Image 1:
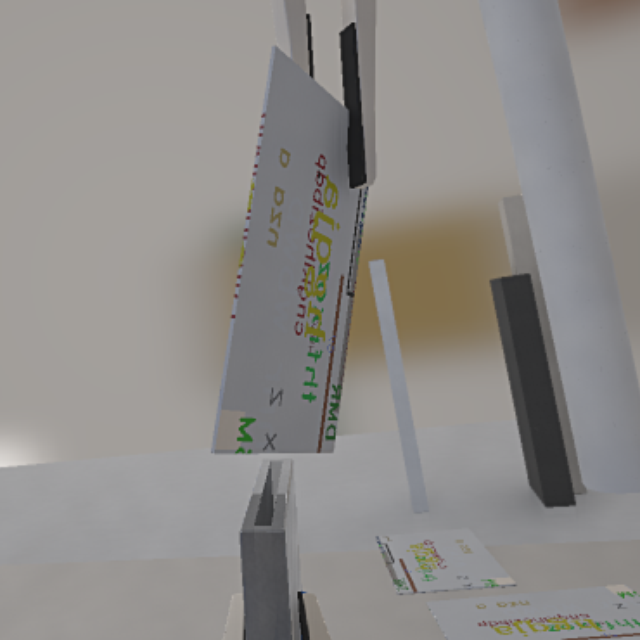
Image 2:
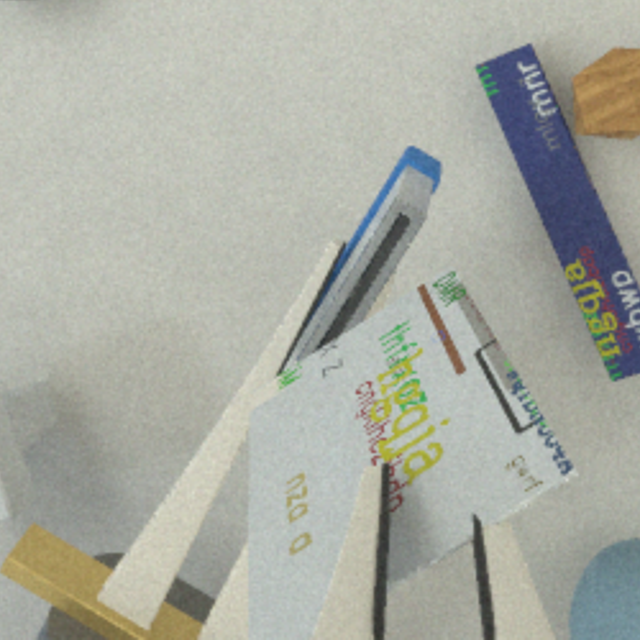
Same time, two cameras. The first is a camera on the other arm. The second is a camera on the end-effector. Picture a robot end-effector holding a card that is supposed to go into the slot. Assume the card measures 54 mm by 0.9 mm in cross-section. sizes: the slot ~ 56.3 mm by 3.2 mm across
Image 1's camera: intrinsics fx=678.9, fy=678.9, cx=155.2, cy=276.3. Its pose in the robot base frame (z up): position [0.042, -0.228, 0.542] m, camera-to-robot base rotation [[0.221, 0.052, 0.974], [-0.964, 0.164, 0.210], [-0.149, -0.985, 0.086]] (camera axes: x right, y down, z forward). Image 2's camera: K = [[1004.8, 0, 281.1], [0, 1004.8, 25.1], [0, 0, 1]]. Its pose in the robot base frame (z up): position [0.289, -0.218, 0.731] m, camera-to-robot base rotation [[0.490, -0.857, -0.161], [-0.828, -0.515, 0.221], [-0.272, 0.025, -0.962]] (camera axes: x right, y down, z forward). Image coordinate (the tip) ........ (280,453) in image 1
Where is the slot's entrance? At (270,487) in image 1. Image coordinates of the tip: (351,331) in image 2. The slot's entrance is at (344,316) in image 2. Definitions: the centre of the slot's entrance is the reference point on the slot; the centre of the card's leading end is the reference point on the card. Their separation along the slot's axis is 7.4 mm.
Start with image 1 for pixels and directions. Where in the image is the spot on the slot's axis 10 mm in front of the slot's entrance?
(268,442)
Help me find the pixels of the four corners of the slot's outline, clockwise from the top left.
(270,460), (282,460), (271,525), (253,525)
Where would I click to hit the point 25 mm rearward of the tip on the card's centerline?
(295,344)
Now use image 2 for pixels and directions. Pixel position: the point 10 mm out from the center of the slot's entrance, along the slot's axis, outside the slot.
(338,332)
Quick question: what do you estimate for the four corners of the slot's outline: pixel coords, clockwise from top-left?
(399,212), (412,219), (290,416), (278,408)
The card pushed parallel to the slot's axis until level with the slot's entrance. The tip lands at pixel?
(355,318)
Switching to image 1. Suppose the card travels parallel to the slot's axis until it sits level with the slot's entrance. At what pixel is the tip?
(282,486)
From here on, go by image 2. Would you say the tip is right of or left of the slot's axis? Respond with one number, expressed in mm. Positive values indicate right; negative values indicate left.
3
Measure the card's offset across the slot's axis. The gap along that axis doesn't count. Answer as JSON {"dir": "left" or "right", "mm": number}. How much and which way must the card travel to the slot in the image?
{"dir": "left", "mm": 3}
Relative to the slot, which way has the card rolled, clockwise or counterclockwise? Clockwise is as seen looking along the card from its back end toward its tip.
Clockwise
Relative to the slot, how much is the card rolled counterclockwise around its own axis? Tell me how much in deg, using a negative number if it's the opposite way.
-27.4
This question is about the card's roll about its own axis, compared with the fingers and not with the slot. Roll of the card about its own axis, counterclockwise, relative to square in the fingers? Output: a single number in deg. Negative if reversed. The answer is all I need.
30.3
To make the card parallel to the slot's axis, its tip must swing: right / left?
Right
